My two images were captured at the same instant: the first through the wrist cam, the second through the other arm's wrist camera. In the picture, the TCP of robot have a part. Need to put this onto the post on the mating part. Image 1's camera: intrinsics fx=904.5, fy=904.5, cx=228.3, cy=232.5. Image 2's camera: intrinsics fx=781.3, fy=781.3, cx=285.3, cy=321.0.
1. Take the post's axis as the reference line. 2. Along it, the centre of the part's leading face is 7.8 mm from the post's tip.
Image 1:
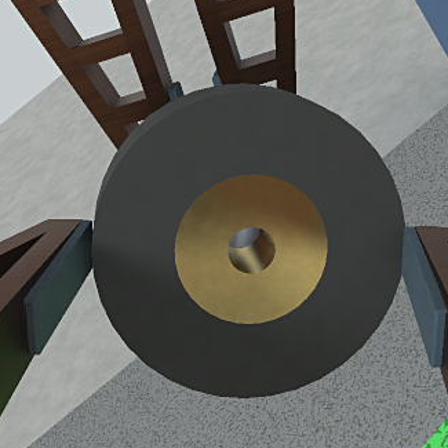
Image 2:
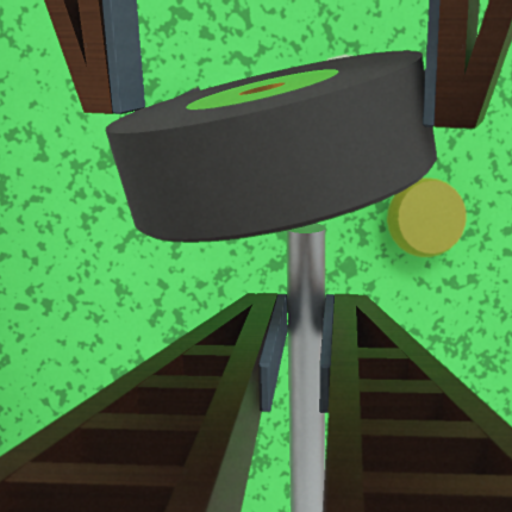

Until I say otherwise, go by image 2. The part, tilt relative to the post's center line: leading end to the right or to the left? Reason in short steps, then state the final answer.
Leading end at [284, 189]
10 mm back along its center line: [268, 117]
If it were straight, that would be at [283, 115]
The difference has a component of 15.2 px to the left
At about 7.5 px/mm, that's 15.2 / 7.5 = 2.0 mm
Its rear end leans asin(2.0 / 10) = 12° that way, so its leading end points to the right
So: right
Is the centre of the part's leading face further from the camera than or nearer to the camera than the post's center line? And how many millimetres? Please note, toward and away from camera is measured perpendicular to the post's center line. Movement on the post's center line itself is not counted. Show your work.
Image 2: leading end at [284, 189], post at [305, 227]
Image 1: leading end at [238, 227], post at [242, 265]
Let g be the gap along the axis, d the offset away from image 2's camera, and s the offset to the right in image 2
s ≈ -3.0 mm
In image 2 it looks 5.3 mm out along the axis: 0.96 g + 0.27 d = 5.3
In image 1 it looks -5.4 mm out along the axis: 0.35 g + 0.82 d + 0.46 s = -5.4
Solving: g = 7.8 mm, d = -8.2 mm
So: 8.2 mm nearer
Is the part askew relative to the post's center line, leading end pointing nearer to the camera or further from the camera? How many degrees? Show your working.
If it were straight, the part would be seen about 77° from end-on
It's seen about 77° from end-on
Its rear end leans 77 - 77 = 0°
So: 0°
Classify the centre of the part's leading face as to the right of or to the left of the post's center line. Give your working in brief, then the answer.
Leading end at [284, 189], post at [305, 227]
Gap along the axis ≈ 7.8 mm
Pushed straight on, it lands at [285, 243]
Its miss has a component of 20.4 px to the left
Scale that way ≈ 6.81 px/mm
Offset = 20.4 / 6.81 = 3.0 mm
So: left
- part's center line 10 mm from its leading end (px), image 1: [247, 243]
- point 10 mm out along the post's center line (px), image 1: [239, 288]
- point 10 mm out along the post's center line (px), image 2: [305, 161]
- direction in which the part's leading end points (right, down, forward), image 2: [0.22, 0.90, 0.38]
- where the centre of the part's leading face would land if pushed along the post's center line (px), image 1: [241, 211]
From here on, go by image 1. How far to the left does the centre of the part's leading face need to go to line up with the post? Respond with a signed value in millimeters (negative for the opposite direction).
-1.6
